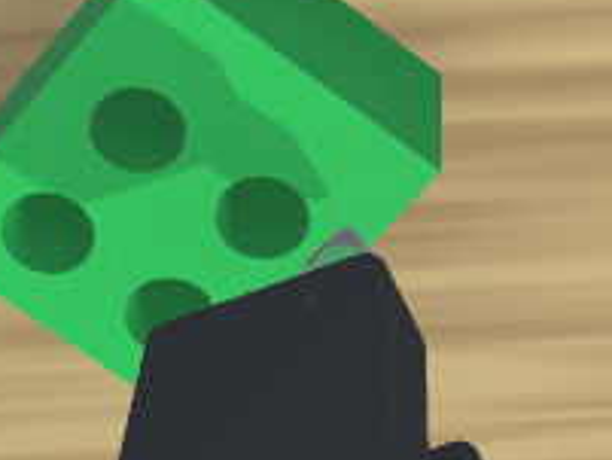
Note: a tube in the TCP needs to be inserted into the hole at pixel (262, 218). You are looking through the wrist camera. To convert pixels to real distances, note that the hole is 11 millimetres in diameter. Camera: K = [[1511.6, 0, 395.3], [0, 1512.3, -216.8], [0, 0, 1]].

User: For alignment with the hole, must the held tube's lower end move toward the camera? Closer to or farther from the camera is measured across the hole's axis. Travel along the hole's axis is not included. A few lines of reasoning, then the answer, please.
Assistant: Leading end at [347, 235], hole at [262, 218]
Gap along the axis ≈ 4.5 mm
Pushed straight in, it lands at [350, 211]
Its miss has a component of 19.2 px toward the camera
Scale that way ≈ 7.47 px/mm
Offset = 19.2 / 7.47 = 2.6 mm
Answer: No

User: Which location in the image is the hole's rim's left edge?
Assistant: [214, 211]

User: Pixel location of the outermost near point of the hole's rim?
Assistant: [268, 177]

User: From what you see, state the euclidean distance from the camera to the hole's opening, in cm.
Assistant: 18.2 cm
